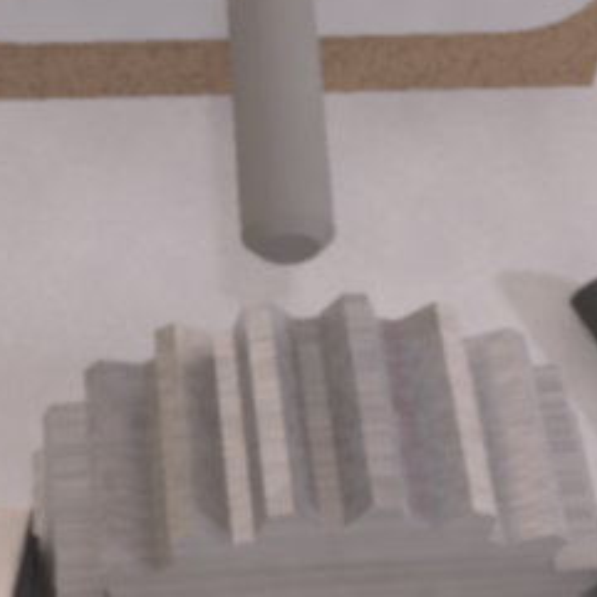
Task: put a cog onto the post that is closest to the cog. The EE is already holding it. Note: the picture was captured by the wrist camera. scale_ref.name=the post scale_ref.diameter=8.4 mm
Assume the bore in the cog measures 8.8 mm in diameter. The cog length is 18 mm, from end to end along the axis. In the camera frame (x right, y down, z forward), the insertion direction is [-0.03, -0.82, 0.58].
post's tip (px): [289, 249]
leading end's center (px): [302, 447]
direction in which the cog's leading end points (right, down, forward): [-0.06, -0.75, 0.66]
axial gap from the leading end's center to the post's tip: 18.3 mm
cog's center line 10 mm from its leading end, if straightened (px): [311, 563]
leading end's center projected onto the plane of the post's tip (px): [288, 253]
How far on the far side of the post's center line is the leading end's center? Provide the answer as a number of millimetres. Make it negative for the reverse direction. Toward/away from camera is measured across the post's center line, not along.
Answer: 0.7
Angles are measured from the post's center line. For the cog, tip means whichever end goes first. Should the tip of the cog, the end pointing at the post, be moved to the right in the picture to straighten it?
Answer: Yes
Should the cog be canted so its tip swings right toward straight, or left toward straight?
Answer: Right
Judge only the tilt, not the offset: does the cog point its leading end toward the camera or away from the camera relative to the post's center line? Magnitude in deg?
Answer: 5.8° away
